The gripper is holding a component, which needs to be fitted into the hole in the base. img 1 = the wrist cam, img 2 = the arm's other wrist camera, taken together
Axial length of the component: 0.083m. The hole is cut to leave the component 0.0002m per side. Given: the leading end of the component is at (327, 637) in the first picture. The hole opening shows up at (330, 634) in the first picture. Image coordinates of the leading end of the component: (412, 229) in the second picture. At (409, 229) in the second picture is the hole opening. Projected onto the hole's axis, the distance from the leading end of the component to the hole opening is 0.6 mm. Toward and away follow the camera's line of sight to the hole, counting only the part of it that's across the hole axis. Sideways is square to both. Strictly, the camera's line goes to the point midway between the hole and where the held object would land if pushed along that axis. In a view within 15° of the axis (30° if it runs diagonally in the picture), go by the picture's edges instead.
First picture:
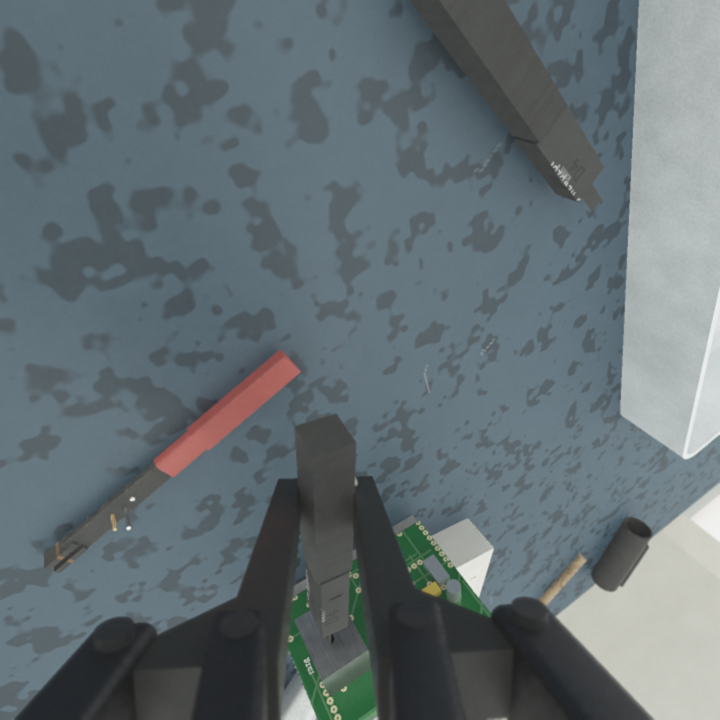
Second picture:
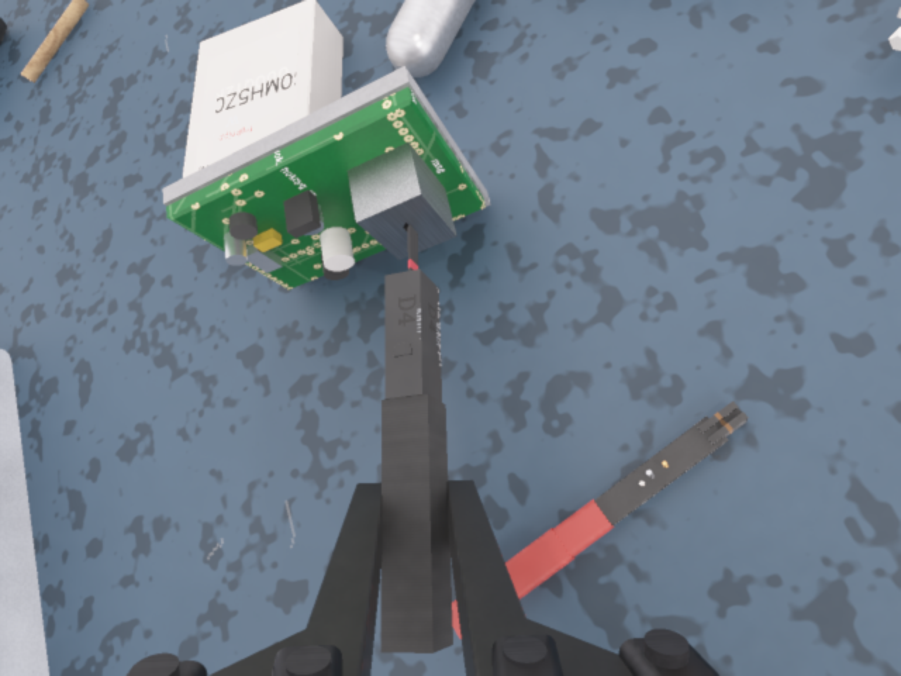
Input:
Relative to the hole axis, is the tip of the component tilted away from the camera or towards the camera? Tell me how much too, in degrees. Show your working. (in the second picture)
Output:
If it were straight, the component would be seen about 57° from end-on
It's seen about 61° from end-on
Its tail end leans 61 - 57 = 4° away from the camera, so its tip points towards the camera
Final answer: 4° towards
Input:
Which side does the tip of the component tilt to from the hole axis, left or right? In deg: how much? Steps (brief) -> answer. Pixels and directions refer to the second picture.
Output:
Tip at (412, 229)
50 mm back along its center line: (415, 459)
If it were straight, that would be at (460, 450)
The difference has a component of 46.3 px left
At about 5.27 px/mm, that's 46.3 / 5.27 = 8.8 mm
Its tail end leans asin(8.8 / 50) = 10° that way, so its tip points right
Final answer: 10° right
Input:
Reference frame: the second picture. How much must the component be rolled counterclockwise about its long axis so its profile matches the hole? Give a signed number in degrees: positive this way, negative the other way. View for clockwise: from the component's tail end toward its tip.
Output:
+2
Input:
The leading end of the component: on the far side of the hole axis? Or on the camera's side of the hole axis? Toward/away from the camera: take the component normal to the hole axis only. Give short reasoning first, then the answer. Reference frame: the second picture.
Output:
The second picture: tip at (412, 229), hole at (409, 229)
The first picture: tip at (327, 637), hole at (330, 634)
Let g be the gap along the axis, d the offset away from the second picture's camera, and s the offset to the right in the second picture
s ≈ 0.7 mm
In the second picture it looks 0.0 mm out along the axis: 0.84 g + 0.55 d = 0.0
In the first picture it looks -0.4 mm out along the axis: 0.4 g + 0.88 d + 0.25 s = -0.4
Solving: g = 0.6 mm, d = -0.9 mm
Final answer: camera's side
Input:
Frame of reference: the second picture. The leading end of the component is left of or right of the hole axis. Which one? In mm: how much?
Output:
0.7 mm right
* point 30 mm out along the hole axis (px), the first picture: (310, 587)
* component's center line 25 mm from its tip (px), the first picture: (327, 591)
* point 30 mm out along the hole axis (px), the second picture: (435, 353)
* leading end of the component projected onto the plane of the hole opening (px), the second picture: (411, 226)
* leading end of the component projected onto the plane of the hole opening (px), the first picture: (328, 638)
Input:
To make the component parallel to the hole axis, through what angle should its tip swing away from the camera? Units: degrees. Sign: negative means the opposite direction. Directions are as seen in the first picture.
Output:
0
